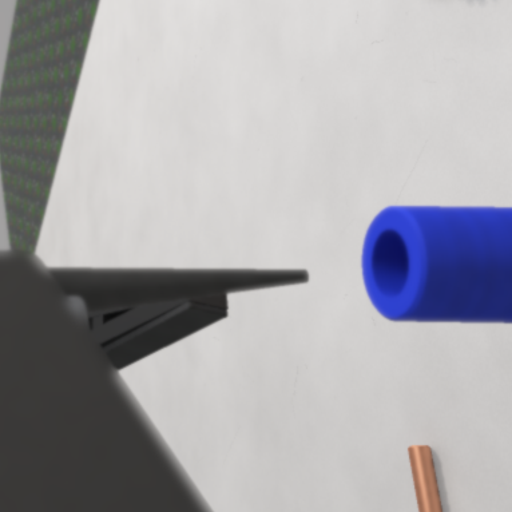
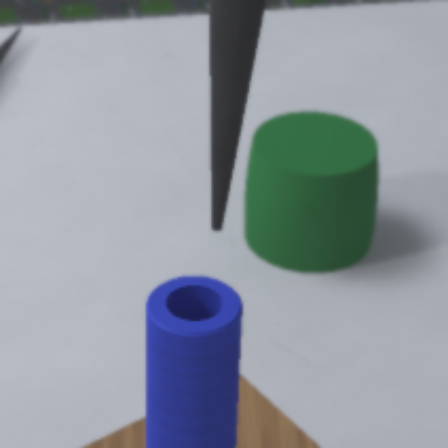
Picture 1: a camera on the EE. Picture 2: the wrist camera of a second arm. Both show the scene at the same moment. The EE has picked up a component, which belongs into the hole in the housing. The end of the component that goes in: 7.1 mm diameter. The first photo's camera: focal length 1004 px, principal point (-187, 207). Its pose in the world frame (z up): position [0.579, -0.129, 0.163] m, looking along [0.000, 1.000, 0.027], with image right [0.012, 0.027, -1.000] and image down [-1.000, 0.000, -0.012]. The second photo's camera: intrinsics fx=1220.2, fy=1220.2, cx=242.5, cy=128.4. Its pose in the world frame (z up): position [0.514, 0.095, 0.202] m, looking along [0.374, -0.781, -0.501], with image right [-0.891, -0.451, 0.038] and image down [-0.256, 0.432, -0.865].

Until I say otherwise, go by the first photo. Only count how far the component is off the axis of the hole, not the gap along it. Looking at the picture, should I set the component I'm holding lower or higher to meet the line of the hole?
higher

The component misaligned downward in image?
Yes

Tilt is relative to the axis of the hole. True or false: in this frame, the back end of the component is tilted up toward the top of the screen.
False

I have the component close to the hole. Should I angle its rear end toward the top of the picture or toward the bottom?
Top

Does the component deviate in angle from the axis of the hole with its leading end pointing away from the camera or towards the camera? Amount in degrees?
towards, 4.4 degrees

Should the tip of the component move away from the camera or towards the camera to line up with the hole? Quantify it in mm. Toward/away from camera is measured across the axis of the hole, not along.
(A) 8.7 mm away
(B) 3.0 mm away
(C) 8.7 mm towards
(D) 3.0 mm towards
B

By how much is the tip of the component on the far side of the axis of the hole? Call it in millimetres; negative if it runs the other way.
-3.0

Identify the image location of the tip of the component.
(306, 276)

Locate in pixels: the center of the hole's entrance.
(389, 263)

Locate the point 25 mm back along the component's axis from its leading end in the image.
(68, 291)

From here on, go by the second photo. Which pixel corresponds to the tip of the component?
(216, 228)

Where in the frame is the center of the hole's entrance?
(194, 302)

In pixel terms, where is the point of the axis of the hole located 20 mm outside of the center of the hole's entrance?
(197, 173)

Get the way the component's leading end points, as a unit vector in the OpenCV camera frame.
[-0.08, 0.81, 0.59]

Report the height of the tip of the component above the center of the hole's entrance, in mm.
10.5 mm

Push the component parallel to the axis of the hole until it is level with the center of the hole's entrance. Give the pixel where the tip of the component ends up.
(214, 293)

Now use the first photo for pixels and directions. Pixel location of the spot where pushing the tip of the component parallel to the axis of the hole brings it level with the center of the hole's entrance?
(405, 277)

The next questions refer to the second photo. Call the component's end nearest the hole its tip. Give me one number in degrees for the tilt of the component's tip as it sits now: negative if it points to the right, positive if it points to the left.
+2.4°

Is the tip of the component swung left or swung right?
It's swung left.

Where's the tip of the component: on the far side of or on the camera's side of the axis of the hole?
far side

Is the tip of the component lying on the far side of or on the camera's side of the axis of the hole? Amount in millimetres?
far side, 2.1 mm
